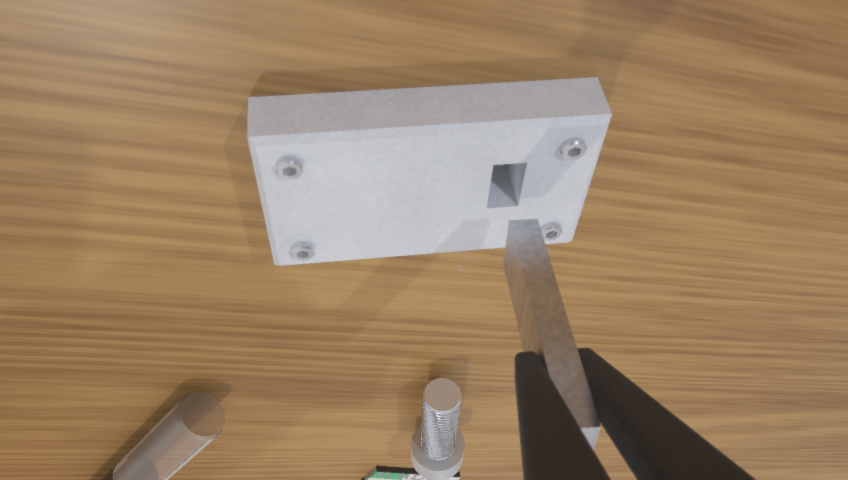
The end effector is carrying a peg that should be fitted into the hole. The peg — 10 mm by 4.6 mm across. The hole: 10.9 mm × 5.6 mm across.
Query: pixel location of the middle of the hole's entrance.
(506, 186)

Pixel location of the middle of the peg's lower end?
(519, 242)

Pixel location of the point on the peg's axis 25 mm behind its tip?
(553, 366)

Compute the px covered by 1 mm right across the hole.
6.1

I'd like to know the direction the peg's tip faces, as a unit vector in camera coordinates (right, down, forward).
[-0.09, -0.68, 0.72]

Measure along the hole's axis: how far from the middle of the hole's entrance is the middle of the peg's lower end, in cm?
0.91 cm

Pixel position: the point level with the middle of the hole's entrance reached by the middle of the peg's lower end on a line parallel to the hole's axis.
(509, 199)

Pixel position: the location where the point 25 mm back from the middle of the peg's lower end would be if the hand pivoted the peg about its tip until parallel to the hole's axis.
(555, 381)

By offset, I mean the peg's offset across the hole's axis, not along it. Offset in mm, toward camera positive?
-3.7 mm

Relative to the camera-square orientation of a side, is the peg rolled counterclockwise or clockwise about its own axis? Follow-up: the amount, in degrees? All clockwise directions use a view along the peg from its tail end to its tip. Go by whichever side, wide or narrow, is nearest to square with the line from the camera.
clockwise, 17 deg

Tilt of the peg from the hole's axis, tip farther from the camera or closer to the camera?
farther

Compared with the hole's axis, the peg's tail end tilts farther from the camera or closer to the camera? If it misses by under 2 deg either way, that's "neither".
closer
